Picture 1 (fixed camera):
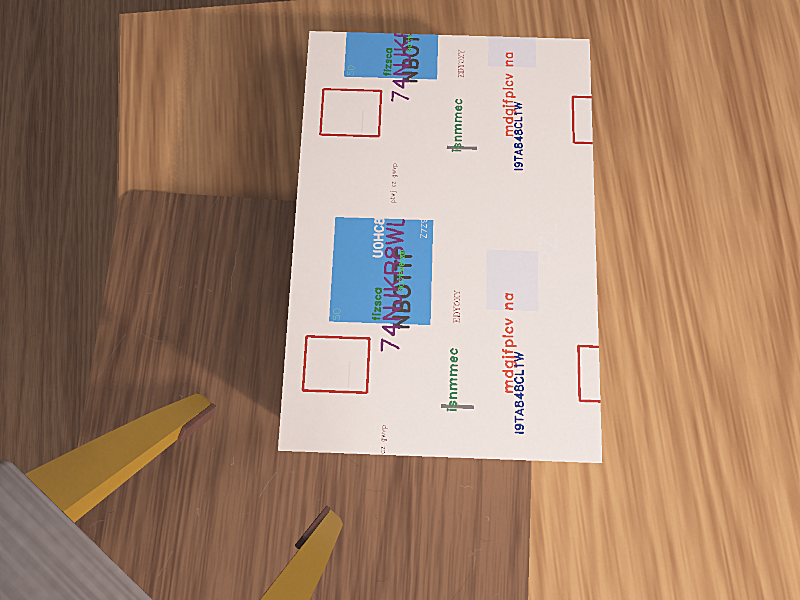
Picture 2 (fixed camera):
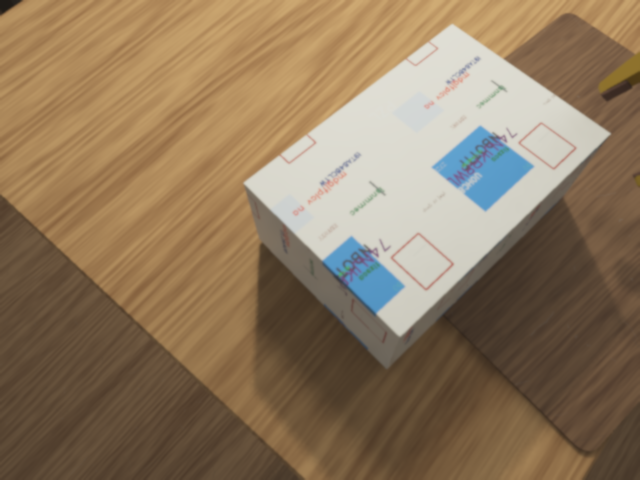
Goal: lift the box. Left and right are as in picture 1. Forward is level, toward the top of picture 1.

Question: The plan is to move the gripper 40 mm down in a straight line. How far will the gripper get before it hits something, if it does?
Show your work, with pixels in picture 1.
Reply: Path of the gripper's tip: [267, 460] to [289, 450]
Height above the table: 71 mm to 31 mm
Nothing is in the way.
Answer: All the way
